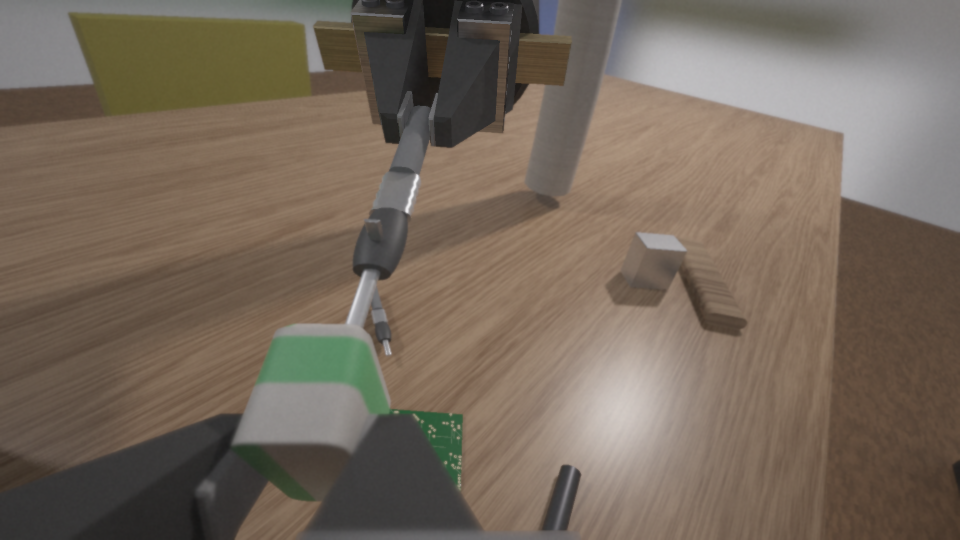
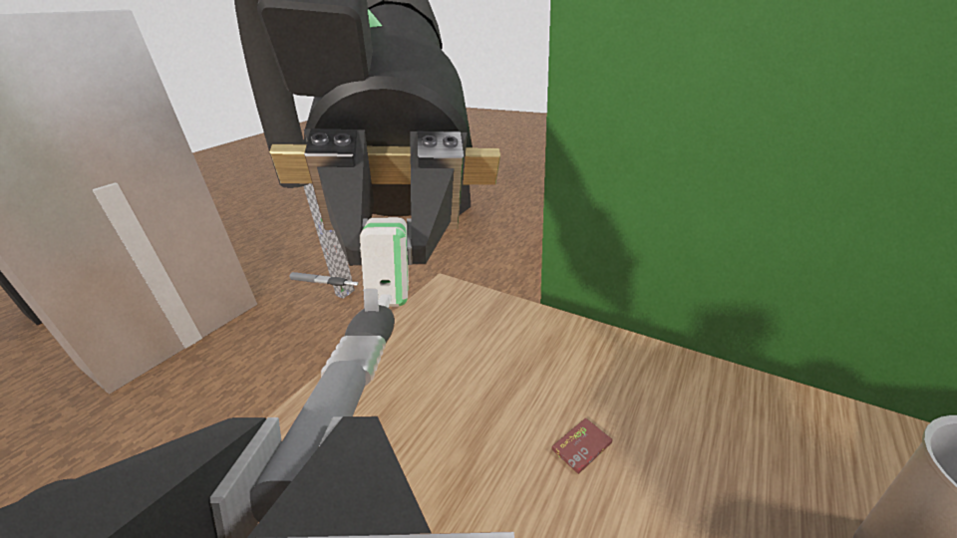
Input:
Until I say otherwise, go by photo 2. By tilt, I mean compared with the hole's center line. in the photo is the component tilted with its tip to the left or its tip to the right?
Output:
right
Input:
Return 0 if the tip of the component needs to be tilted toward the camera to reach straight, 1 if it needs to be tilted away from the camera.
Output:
0
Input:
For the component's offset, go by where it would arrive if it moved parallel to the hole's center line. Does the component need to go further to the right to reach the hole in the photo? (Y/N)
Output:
N
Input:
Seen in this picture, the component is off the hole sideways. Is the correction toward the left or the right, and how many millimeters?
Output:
Toward the left, 1 mm
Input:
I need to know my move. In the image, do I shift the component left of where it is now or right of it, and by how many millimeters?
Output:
Left of it, 1 mm
